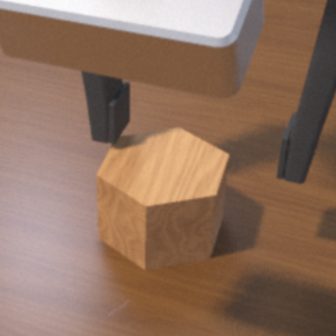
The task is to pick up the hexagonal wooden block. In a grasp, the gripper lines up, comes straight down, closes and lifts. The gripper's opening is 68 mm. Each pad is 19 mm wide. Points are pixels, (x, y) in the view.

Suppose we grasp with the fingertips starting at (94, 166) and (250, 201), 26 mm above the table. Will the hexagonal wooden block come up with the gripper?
Yes.
